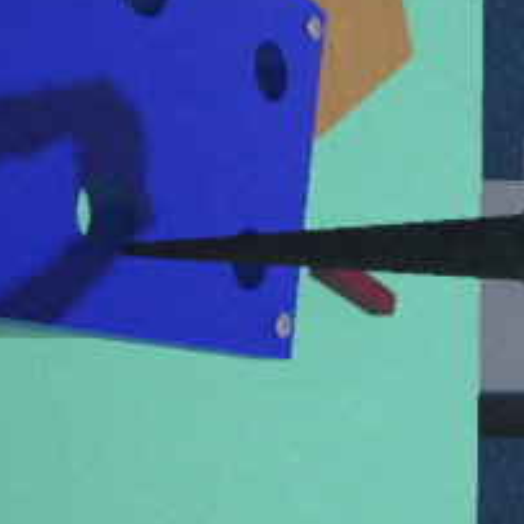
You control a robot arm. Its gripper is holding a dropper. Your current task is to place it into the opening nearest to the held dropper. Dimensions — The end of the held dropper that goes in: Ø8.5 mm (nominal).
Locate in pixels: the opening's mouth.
x=108, y=212
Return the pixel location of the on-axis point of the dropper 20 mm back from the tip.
x=282, y=248
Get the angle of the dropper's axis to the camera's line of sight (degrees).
55.3
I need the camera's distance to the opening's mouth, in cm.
13.8 cm
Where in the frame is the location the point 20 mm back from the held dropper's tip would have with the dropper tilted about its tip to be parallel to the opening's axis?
x=281, y=250
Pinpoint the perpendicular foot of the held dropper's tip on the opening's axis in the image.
x=120, y=212
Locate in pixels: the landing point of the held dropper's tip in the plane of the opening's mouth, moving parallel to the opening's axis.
x=114, y=249
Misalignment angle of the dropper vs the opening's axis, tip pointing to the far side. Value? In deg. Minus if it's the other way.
-1.1
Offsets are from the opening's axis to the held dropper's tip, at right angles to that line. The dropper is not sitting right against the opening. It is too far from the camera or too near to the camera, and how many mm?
Too far from the camera, by 0.9 mm.
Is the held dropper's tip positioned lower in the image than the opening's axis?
yes
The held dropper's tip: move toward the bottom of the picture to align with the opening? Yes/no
no
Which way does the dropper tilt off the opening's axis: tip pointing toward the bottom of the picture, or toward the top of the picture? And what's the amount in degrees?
0.5° down
